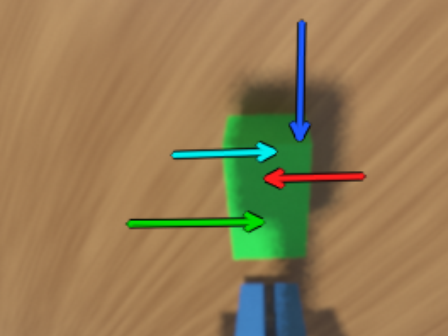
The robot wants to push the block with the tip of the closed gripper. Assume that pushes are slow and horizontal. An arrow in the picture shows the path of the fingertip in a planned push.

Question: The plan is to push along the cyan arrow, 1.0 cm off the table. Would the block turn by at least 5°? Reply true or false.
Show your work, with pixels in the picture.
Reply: The push goes from (174, 155) to (273, 151).
In the picture, it goes mostly right.
The center of mass is at (267, 188).
The push's line passes above the center of mass.
Pushing right, above the center of mass, turns it clockwise.
Answer: true
